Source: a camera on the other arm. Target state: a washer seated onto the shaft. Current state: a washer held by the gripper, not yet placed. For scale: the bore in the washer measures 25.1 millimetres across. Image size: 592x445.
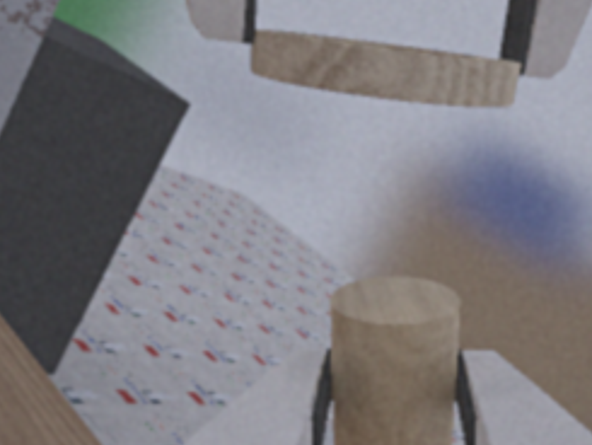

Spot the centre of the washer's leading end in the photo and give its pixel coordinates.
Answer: x=382, y=87

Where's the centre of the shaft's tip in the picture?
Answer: x=395, y=298

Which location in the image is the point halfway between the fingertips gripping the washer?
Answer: x=385, y=59

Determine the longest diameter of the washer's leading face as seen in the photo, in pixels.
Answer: 264

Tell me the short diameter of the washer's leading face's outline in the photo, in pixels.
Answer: 21

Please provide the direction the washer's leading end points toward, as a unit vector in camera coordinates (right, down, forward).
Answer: [-0.12, 0.93, 0.35]

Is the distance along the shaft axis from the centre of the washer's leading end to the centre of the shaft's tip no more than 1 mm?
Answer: No

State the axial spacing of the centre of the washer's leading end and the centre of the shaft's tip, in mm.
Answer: 35.8

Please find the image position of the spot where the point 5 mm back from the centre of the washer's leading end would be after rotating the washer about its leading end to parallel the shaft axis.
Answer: x=383, y=48

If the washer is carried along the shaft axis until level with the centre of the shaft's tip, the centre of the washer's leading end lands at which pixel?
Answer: x=381, y=329

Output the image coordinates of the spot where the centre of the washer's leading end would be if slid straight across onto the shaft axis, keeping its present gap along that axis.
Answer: x=398, y=78

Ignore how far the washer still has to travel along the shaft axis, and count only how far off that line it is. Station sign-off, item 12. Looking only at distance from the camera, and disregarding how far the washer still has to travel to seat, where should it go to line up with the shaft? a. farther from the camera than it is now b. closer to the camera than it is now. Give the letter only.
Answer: a

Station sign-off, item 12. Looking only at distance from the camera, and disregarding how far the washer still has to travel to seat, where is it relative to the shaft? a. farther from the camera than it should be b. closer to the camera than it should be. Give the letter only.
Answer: b

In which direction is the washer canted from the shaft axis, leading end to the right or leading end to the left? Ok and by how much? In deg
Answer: 6.3° left

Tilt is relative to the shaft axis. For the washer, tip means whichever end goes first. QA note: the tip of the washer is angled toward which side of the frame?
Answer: Left

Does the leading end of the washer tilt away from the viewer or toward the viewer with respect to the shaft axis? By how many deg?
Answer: 1.7° toward

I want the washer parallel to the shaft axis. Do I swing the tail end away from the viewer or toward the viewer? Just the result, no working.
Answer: Toward

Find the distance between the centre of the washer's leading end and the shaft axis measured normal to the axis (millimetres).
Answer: 13.0
